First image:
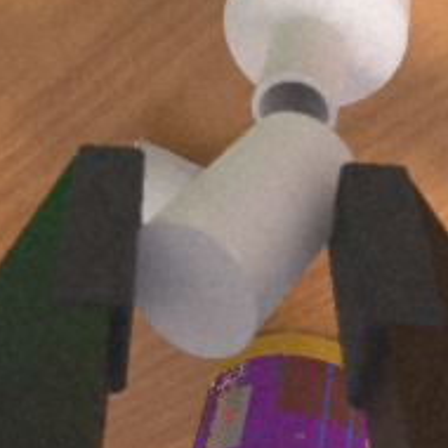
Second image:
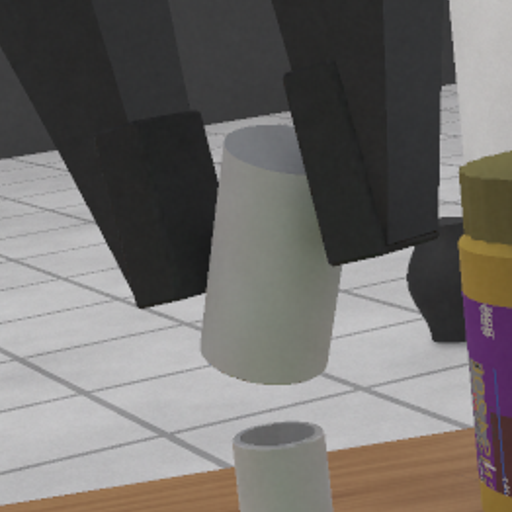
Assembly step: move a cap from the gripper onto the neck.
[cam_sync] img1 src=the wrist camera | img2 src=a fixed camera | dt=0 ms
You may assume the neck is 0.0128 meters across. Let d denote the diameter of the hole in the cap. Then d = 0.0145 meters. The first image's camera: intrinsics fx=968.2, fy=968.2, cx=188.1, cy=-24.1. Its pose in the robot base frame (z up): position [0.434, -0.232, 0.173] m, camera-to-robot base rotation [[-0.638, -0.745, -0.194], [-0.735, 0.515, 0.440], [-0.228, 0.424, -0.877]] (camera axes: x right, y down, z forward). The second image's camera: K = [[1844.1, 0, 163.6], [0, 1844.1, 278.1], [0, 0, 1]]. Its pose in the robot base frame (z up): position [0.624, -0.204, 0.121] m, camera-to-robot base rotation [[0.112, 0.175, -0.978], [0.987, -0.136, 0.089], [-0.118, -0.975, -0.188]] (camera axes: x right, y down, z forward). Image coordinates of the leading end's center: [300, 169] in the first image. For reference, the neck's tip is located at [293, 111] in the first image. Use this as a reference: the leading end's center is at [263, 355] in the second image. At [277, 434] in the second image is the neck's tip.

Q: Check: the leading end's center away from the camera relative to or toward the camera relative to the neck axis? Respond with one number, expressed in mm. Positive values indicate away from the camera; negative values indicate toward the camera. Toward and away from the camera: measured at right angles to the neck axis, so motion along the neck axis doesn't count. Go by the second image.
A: 3.6
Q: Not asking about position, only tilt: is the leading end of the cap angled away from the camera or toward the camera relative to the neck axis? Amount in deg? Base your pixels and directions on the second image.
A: away, 14.2 deg
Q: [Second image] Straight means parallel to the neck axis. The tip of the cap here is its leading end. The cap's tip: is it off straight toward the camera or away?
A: Away, by 14.2°.
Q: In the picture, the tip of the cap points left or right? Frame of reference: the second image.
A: left
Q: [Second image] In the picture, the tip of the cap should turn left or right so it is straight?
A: right
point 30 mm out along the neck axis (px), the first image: [261, 244]
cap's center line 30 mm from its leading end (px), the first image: [191, 287]
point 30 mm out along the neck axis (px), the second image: [254, 220]
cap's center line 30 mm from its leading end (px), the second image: [290, 154]
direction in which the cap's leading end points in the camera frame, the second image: [-0.10, 0.90, 0.42]
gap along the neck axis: 10.5 mm
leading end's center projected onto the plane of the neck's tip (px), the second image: [271, 427]
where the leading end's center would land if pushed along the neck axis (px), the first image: [309, 127]
